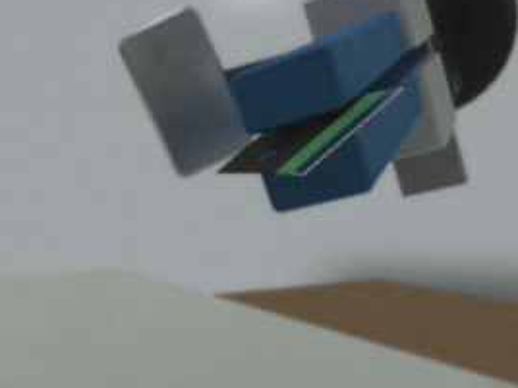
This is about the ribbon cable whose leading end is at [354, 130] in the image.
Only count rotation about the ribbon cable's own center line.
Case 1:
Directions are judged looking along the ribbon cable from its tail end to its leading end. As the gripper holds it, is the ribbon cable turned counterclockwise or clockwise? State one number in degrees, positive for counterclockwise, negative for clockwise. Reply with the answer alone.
-16
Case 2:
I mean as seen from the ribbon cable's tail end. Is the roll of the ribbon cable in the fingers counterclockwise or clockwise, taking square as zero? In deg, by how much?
clockwise, 16 deg
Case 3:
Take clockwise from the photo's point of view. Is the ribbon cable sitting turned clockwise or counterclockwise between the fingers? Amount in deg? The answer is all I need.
counterclockwise, 16 deg
